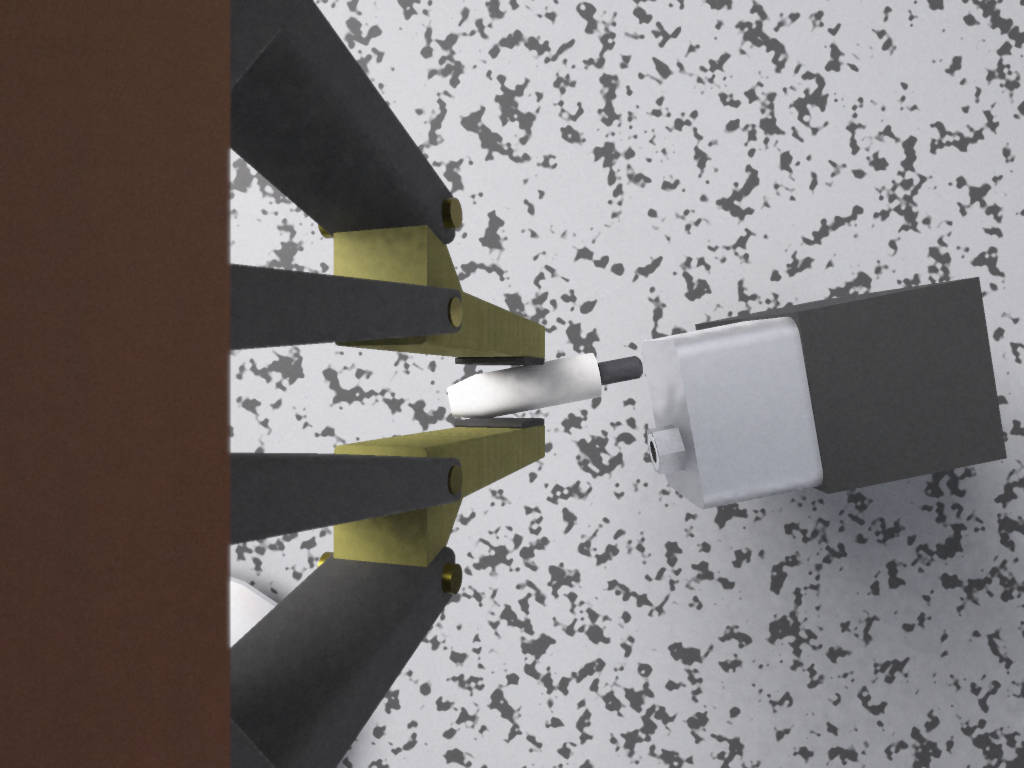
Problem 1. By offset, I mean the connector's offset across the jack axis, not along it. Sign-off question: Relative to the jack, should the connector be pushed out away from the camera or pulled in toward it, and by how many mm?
Out away from the camera, 17 mm
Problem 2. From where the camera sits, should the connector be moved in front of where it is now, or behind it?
behind
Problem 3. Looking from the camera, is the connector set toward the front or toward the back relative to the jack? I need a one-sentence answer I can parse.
It is set toward the front.
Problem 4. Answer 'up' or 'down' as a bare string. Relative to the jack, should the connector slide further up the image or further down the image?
down
